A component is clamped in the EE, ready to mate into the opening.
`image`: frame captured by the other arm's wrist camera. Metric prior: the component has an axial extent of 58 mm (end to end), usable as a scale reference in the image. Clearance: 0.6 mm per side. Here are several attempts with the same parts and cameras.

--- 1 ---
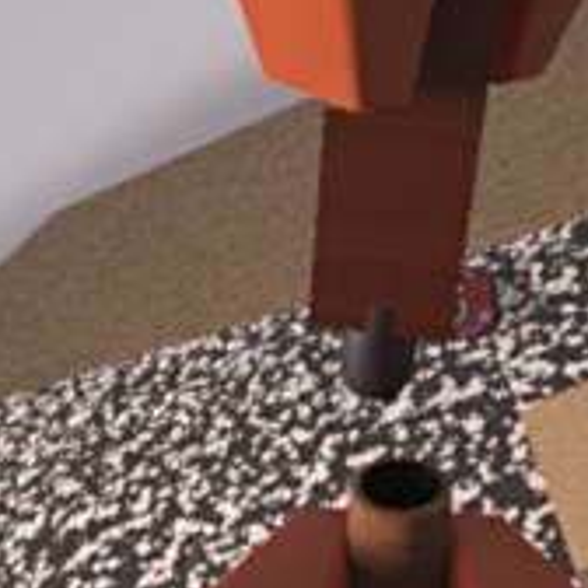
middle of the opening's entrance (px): [401, 484]
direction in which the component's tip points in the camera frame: [-0.10, 0.94, 0.33]
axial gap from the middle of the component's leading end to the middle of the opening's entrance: 11.6 mm

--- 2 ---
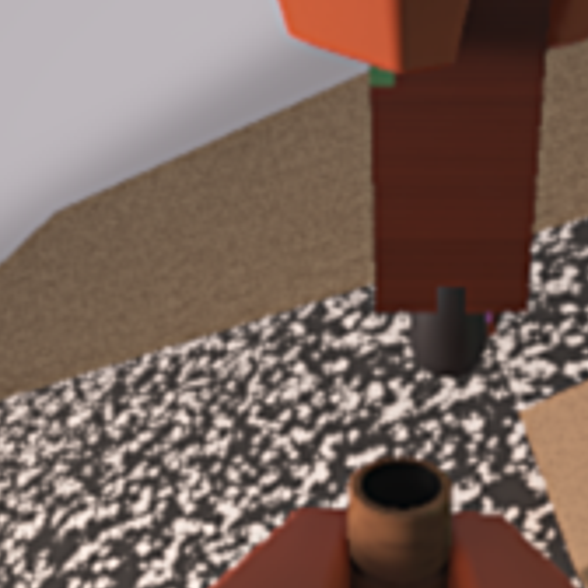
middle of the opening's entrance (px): [401, 484]
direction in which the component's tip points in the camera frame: [0.02, 0.89, 0.45]
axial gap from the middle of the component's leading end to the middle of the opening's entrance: 15.8 mm

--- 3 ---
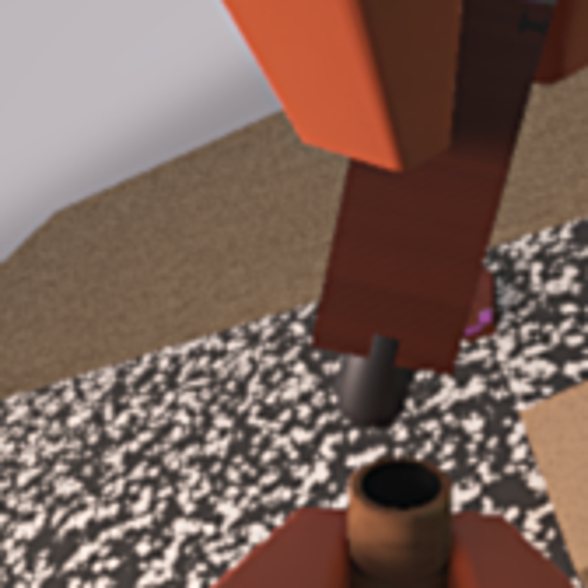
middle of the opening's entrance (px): [401, 484]
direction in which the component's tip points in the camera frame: [-0.22, 0.93, 0.31]
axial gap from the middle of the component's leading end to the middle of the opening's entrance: 9.1 mm

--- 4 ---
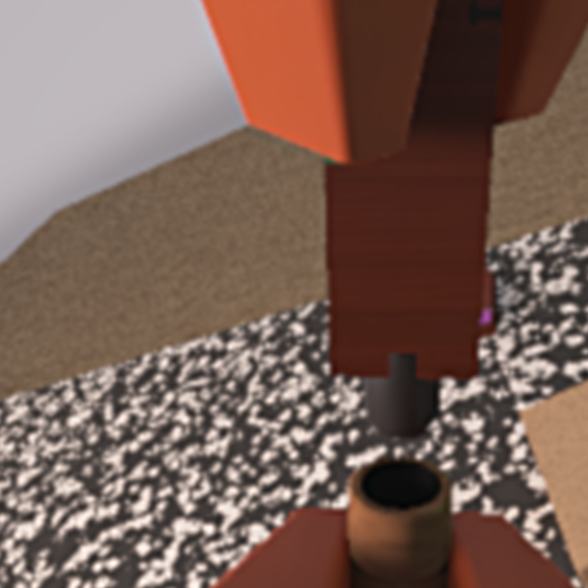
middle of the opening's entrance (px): [401, 484]
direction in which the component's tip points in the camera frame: [0.00, 0.90, 0.43]
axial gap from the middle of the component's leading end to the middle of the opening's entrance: 8.4 mm

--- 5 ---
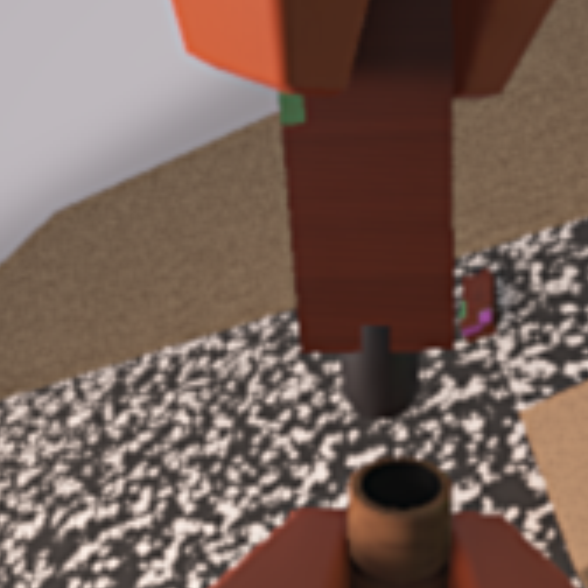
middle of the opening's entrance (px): [401, 484]
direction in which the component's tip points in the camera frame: [0.04, 0.93, 0.36]
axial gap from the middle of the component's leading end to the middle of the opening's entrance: 12.4 mm

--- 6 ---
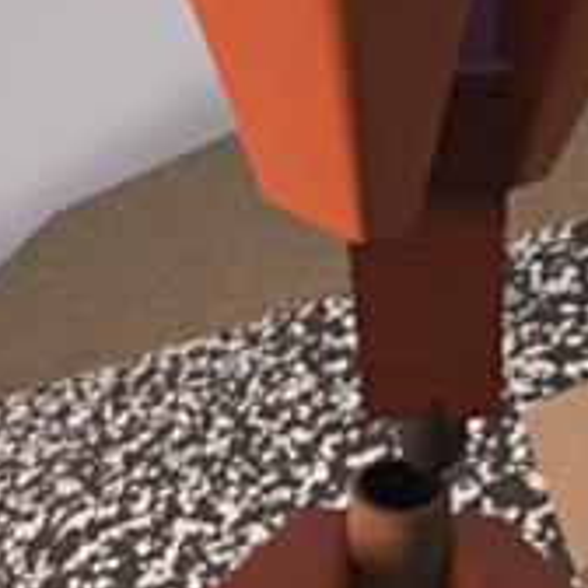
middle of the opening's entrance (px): [401, 484]
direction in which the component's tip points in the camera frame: [0.06, 0.87, 0.49]
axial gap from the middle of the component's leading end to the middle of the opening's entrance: 1.6 mm

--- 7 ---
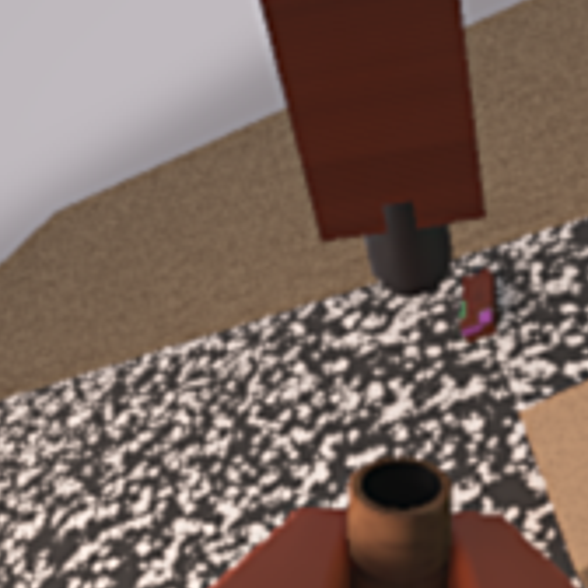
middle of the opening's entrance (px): [401, 484]
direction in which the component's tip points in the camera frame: [0.18, 0.79, 0.58]
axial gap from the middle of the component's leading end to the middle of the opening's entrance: 27.0 mm

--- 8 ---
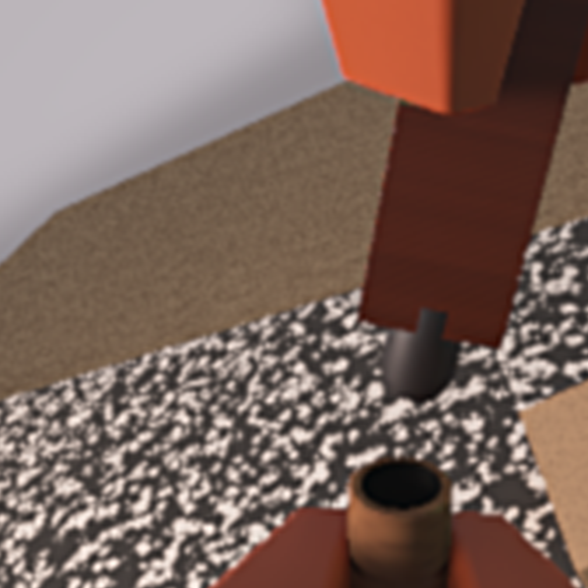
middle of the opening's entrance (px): [401, 484]
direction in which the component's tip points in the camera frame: [-0.19, 0.92, 0.34]
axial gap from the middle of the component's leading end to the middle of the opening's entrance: 12.2 mm
